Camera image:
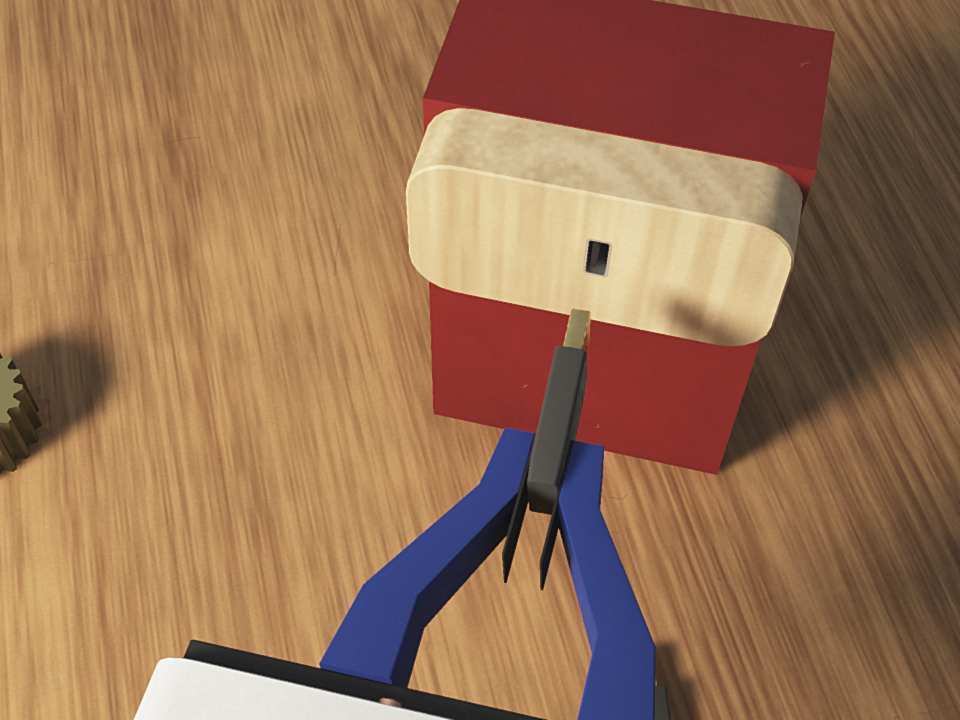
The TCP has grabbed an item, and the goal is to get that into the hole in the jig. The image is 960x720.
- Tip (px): (581, 323)
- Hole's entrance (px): (597, 258)
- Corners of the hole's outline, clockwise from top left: (589, 239), (609, 243), (605, 275), (585, 271)
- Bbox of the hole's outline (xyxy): [585, 239, 609, 275]
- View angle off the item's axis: 57°
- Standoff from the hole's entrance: 20.0 mm
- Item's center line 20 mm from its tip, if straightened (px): (563, 392)
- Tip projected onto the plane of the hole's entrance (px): (597, 258)
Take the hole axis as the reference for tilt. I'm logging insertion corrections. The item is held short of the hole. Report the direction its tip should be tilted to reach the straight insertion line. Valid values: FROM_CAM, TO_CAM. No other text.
FROM_CAM
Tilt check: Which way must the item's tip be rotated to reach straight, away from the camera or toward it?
The tip must be rotated 3° away from the camera.
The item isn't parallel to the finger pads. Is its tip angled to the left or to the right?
Left
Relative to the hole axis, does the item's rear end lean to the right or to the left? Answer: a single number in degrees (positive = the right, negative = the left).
1
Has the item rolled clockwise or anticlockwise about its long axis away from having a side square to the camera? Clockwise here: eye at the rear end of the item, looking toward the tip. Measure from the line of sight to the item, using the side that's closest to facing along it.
Anticlockwise
